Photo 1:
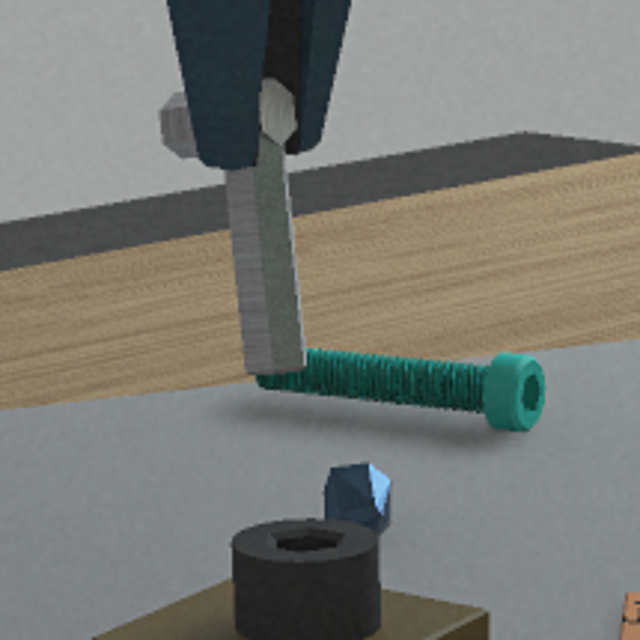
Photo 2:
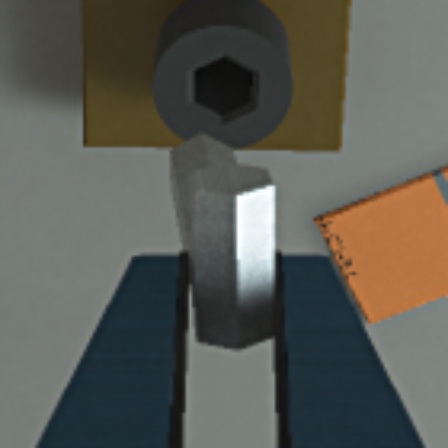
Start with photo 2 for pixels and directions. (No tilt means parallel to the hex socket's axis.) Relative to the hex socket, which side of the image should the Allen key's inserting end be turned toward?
Right

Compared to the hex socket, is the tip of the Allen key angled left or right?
Left.

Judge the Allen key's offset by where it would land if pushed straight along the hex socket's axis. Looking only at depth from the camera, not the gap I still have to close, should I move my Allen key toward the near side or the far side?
Toward the far side.

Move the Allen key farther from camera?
Yes

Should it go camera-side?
No.

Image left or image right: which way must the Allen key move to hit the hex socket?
Image right

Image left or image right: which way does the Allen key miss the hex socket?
Image left

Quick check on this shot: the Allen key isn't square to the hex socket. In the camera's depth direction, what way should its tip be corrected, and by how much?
Toward the camera, 9°
